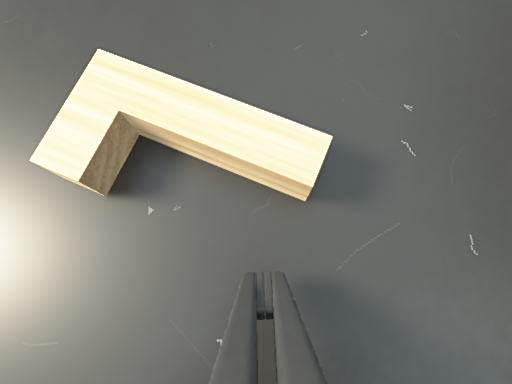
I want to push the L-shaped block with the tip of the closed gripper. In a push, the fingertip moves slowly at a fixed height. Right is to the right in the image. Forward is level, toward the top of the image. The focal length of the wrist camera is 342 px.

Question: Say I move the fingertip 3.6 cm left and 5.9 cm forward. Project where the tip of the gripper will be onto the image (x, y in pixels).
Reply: (163, 108)

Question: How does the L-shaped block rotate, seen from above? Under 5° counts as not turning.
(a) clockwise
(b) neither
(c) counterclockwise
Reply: c

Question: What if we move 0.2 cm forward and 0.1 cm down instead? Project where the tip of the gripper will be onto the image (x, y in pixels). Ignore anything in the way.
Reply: (263, 267)

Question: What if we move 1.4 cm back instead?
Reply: (263, 321)
